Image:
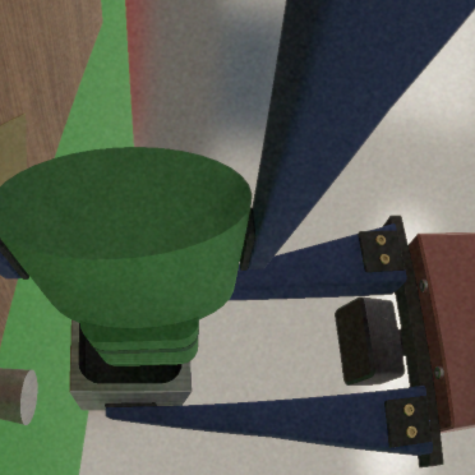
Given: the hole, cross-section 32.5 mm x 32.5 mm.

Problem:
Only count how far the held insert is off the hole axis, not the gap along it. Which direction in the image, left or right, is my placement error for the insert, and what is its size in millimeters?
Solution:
Right, 5.3 mm
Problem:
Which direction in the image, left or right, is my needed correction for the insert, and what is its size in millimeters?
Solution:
Left, 5.3 mm
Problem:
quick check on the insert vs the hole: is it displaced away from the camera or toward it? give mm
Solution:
away from the camera, 1.5 mm
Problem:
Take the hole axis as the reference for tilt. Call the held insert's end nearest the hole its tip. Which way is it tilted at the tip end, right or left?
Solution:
right
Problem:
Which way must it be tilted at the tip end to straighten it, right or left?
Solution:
left
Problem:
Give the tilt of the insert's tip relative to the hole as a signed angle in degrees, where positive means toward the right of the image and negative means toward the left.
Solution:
+6.8°
